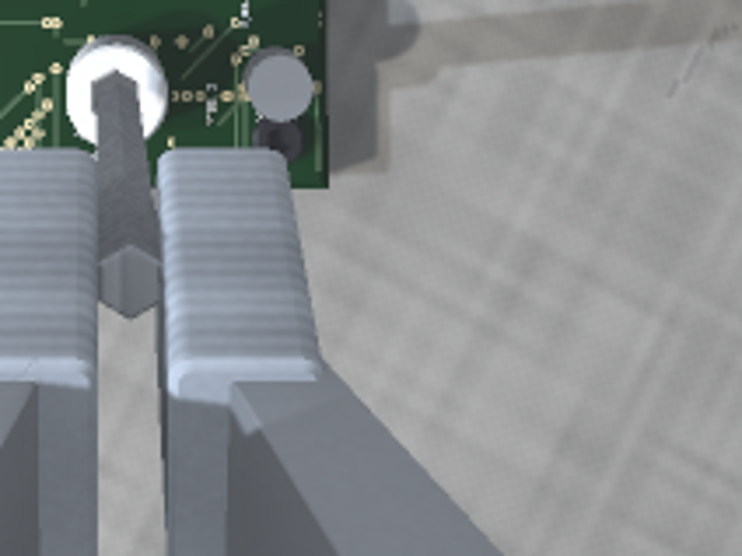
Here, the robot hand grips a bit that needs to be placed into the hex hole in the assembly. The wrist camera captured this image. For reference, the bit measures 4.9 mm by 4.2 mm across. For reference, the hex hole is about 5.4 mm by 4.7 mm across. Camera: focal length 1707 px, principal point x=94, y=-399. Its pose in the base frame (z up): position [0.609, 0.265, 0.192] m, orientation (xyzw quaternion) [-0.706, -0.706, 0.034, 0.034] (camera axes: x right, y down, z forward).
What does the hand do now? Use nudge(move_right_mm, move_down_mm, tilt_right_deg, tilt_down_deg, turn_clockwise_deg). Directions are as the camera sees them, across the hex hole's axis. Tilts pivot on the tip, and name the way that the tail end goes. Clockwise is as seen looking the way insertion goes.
nudge(0.0, 0.0, 0, 0, 0)

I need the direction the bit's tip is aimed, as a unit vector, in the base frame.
[0.00, 0.00, -1.00]

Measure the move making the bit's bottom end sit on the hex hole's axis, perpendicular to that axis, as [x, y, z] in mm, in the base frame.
[0.0, 0.0, 0.0]
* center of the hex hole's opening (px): x=117, y=97
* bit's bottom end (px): x=117, y=105
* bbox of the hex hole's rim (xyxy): [94, 72, 139, 122]
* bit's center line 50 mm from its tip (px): x=127, y=245
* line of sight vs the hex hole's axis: 11°

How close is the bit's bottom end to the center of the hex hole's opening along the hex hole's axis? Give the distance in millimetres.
Can't tell exactly when looking along the axis: about 0 to 10 mm. A side view would settle it.
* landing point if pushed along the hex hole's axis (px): x=116, y=97
